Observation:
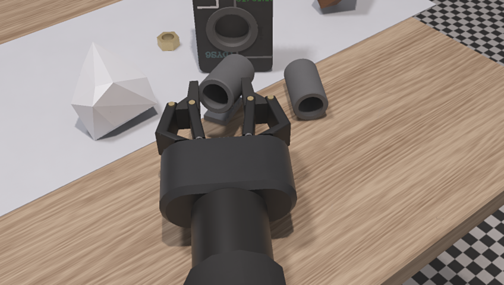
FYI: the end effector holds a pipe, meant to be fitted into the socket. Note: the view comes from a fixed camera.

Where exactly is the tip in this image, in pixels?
(237, 70)

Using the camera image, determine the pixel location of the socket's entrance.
(231, 30)

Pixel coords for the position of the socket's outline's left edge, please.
(214, 29)

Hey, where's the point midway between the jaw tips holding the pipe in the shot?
(220, 89)

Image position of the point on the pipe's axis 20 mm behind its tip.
(228, 80)

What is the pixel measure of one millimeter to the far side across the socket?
1.0

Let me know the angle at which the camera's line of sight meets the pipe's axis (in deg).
33

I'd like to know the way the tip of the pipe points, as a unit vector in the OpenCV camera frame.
[0.34, -0.50, 0.80]

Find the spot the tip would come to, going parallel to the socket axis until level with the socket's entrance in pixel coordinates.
(238, 37)

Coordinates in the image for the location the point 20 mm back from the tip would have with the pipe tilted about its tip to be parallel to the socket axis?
(237, 85)

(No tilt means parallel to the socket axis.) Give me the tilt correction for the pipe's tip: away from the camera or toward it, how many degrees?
Toward the camera, 10°

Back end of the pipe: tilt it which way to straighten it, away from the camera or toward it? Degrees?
Away from the camera, 10°

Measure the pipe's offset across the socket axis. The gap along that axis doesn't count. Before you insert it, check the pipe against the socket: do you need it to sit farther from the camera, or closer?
Closer

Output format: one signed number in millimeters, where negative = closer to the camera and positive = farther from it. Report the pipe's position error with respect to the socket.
7.2
